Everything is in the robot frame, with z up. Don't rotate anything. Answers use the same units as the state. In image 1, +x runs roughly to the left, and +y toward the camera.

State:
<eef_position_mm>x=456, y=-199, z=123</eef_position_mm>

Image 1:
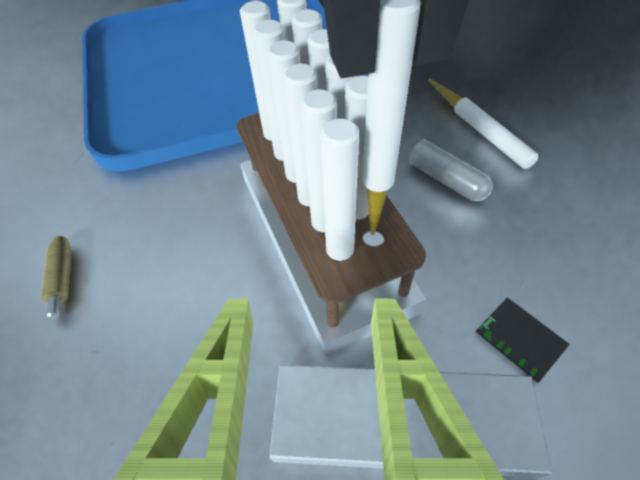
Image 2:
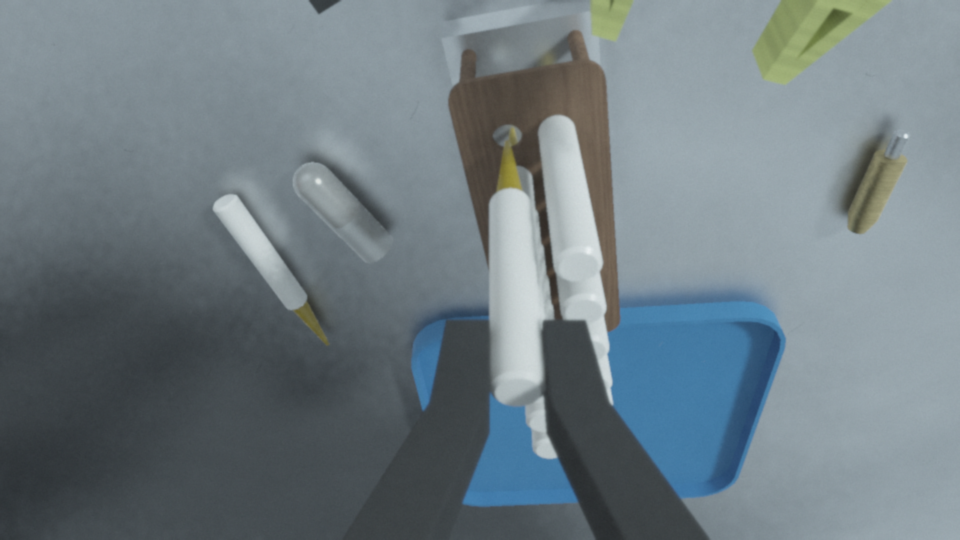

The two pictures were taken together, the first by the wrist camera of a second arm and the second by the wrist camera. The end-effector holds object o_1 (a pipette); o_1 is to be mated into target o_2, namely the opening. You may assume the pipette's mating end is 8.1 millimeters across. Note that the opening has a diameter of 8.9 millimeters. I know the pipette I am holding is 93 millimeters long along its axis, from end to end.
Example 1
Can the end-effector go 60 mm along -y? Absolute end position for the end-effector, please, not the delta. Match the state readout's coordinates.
x=456, y=-259, z=123
